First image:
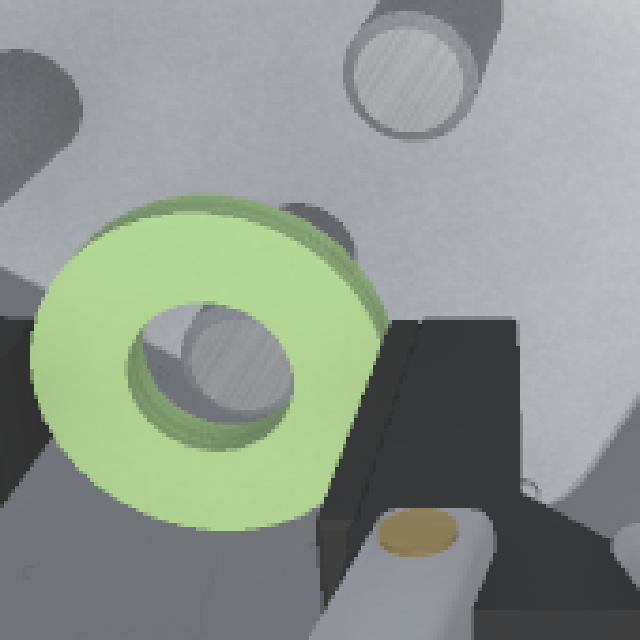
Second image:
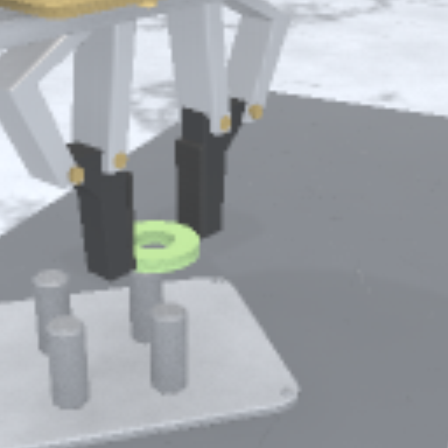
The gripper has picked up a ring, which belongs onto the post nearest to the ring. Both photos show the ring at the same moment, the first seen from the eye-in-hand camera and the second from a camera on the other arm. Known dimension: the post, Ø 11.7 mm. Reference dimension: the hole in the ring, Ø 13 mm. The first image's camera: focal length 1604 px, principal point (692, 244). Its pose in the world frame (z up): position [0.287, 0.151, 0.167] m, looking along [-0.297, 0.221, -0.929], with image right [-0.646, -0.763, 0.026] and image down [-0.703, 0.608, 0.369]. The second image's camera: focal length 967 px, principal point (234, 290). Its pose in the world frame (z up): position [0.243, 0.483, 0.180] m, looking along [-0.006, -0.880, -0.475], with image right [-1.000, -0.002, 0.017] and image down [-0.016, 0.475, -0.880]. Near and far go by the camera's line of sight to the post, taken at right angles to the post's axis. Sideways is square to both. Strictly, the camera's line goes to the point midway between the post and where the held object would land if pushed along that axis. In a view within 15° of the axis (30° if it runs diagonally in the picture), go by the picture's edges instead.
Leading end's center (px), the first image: (224, 353)

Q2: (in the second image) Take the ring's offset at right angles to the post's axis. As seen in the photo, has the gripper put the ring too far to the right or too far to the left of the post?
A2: It has put it too far to the left.

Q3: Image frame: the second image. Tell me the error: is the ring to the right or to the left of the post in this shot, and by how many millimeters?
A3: To the left, 3.9 millimeters
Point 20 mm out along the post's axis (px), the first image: (183, 474)
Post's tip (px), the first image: (241, 365)
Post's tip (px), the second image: (168, 309)
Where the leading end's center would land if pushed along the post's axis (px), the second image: (155, 296)
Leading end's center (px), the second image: (154, 252)
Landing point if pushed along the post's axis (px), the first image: (267, 278)
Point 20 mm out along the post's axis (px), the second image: (167, 251)
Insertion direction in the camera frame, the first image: [-0.03, -0.37, 0.93]

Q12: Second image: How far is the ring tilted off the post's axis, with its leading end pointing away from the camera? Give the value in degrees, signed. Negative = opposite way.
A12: 0
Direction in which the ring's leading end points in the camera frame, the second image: [-0.01, 0.88, 0.48]

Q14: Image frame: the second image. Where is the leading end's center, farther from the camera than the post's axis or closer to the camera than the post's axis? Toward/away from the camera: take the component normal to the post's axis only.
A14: Farther

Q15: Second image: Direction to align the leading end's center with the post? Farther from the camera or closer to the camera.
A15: Closer

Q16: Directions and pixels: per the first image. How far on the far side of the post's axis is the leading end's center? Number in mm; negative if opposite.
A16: -9.0

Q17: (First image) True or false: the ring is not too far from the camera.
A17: True
